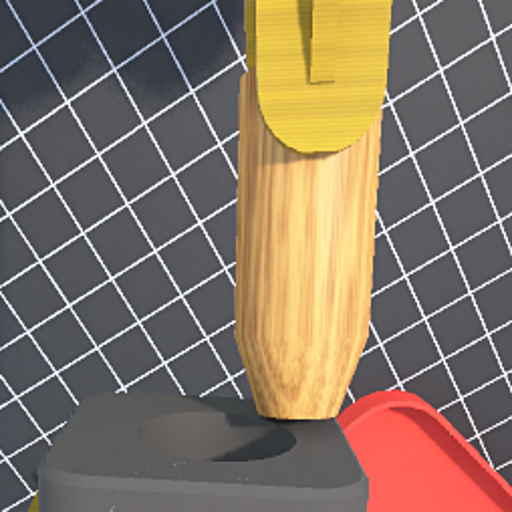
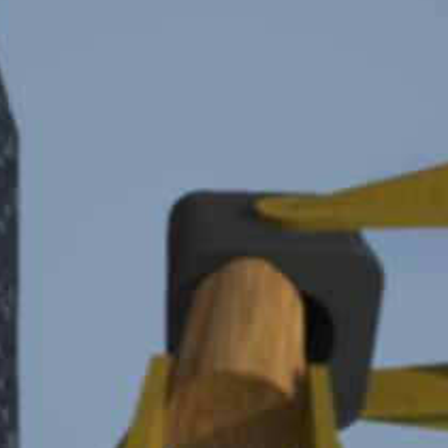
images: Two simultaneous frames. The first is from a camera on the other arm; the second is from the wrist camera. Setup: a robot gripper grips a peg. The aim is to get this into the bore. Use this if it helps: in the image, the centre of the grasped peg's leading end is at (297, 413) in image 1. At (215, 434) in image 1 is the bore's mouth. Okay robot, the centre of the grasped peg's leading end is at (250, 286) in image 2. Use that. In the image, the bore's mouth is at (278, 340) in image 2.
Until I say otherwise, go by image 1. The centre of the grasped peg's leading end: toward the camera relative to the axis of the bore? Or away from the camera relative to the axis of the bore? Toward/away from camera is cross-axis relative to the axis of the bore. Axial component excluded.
away

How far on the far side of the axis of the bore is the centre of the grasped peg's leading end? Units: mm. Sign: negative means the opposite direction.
7.8

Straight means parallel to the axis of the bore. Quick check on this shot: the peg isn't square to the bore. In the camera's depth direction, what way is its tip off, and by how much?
Toward the camera, 8°

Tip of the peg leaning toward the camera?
Yes

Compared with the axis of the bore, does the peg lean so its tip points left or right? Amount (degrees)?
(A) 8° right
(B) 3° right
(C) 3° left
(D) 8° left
B

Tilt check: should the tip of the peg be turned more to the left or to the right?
left
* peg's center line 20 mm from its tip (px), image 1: (302, 280)
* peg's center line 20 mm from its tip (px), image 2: (244, 336)
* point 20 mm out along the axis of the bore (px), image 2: (293, 390)
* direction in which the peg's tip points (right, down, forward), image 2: [0.09, -0.49, 0.87]
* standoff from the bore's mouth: 1.9 mm
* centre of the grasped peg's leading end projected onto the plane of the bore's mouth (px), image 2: (249, 282)
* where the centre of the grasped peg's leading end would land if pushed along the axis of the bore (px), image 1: (296, 425)

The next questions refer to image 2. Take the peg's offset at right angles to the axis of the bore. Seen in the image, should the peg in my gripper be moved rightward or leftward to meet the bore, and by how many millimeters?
Rightward, 2.7 mm

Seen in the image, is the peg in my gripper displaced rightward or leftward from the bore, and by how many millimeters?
Leftward, 2.7 mm

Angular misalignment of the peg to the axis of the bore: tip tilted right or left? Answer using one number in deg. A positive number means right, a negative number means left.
9

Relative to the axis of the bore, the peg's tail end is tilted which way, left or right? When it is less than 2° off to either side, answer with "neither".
left

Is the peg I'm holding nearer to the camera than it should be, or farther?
It's nearer than it should be.

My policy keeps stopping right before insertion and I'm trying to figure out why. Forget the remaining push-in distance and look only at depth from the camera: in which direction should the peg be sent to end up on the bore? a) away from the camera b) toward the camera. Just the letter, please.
a
